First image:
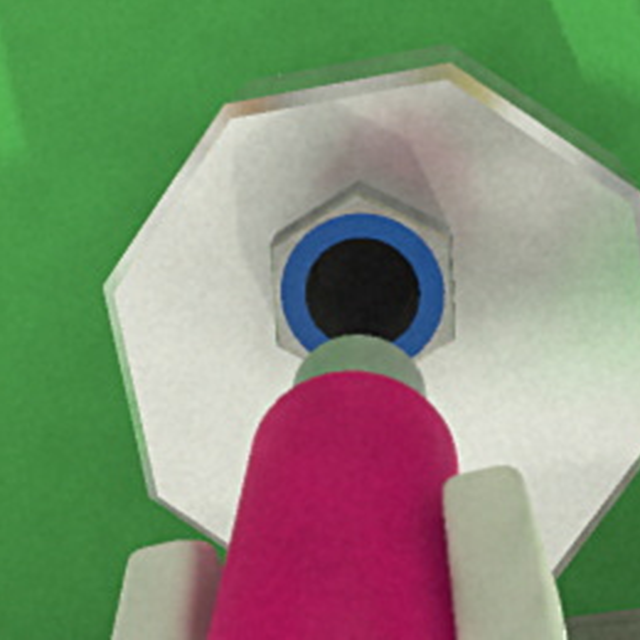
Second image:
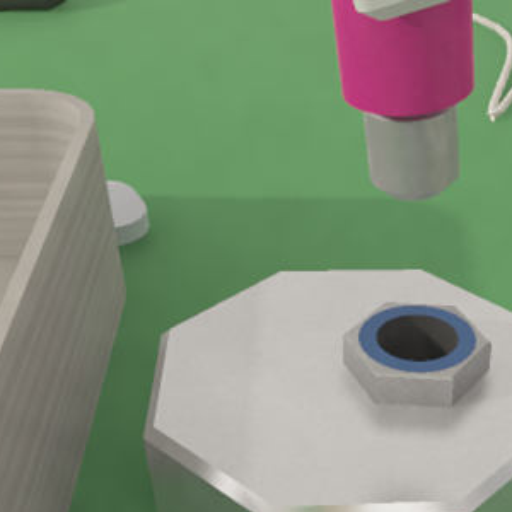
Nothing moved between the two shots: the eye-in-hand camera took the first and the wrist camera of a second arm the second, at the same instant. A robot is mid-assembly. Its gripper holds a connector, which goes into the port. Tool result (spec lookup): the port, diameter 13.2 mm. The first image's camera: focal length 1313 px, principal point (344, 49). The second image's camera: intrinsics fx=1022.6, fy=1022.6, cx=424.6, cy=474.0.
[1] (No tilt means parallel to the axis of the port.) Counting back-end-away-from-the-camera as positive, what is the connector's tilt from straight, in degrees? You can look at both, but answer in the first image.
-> 5 degrees

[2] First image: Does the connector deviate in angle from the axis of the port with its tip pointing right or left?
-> Left

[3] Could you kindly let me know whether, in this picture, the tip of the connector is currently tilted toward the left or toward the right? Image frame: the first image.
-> The tip is tilted toward the left.

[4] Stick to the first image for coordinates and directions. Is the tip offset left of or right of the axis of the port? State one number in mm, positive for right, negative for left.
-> 1.5

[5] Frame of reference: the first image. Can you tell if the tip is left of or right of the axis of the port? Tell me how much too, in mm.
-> Right, 1.5 mm
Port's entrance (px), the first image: (362, 293)
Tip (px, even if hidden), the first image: (359, 388)
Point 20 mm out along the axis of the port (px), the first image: (350, 354)
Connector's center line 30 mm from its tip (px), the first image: (344, 584)
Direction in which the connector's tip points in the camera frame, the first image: [0.05, -0.21, 0.98]
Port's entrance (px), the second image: (417, 337)
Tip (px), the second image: (415, 185)
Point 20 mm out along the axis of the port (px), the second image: (422, 223)
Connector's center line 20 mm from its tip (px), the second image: (404, 41)
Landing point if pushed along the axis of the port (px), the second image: (410, 341)
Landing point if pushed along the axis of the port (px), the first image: (374, 302)

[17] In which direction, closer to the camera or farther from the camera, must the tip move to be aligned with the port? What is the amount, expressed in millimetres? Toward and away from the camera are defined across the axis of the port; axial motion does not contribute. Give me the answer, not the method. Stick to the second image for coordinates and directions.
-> Farther, 1.3 mm
